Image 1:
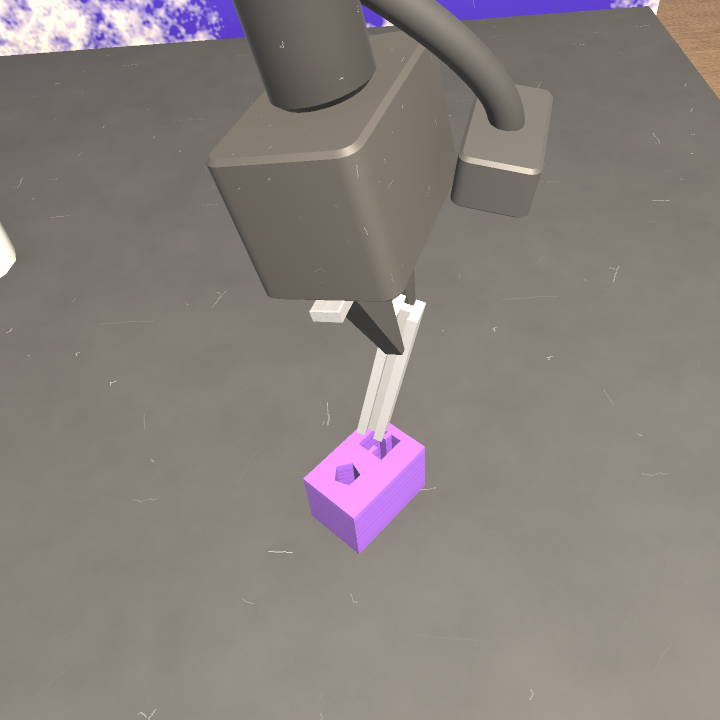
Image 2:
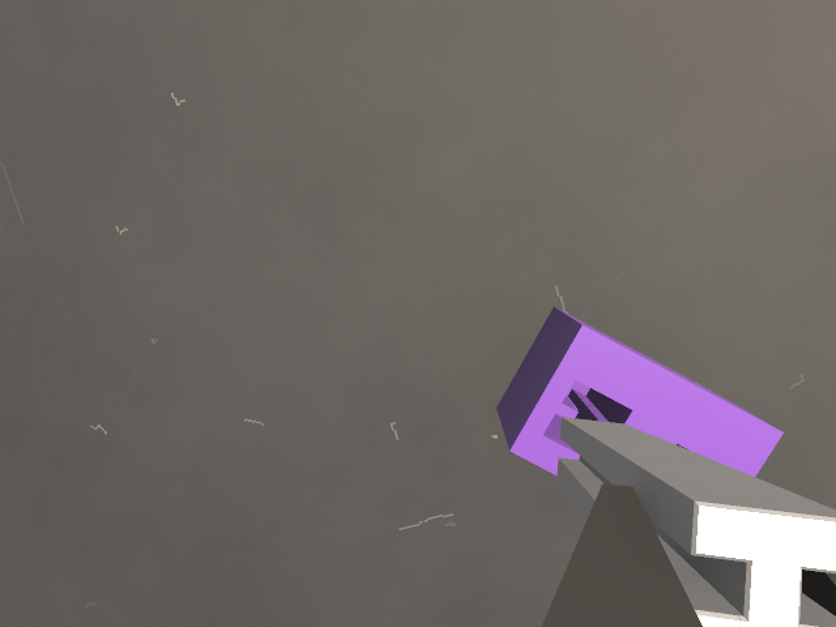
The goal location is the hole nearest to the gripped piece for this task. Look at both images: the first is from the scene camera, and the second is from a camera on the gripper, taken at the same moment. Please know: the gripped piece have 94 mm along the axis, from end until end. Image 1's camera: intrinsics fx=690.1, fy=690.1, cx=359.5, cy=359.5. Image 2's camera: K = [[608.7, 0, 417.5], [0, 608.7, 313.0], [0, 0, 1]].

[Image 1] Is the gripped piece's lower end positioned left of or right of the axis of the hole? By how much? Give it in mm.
3.0 mm left
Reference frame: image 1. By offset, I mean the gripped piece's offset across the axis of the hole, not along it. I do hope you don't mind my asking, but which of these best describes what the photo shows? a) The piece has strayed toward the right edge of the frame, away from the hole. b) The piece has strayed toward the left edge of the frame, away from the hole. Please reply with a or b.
b
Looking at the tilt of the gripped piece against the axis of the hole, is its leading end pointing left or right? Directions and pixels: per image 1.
left
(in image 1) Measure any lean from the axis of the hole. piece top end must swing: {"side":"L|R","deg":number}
{"side":"L","deg":13}
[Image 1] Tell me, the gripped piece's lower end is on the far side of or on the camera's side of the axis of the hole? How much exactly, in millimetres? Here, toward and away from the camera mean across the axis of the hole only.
2.8 mm to the far side
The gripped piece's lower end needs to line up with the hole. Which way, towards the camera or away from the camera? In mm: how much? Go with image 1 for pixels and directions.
2.8 mm towards
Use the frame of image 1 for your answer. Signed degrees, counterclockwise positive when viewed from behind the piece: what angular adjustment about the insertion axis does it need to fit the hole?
-23
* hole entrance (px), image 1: [379, 442]
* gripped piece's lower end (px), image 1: [373, 427]
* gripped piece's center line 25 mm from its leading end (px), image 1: [380, 399]
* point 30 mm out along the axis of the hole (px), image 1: [377, 409]
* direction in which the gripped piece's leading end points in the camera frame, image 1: [-0.15, 0.67, 0.73]
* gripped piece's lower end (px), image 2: [590, 450]
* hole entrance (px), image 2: [587, 422]
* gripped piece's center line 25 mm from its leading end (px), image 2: [612, 468]
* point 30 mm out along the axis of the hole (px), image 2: [620, 466]
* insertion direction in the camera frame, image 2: [0.04, -0.13, 0.99]
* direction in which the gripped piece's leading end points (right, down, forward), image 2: [0.10, 0.08, 0.99]
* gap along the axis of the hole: 10.6 mm
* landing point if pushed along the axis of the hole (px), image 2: [580, 436]
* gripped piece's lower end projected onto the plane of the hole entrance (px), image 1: [374, 438]
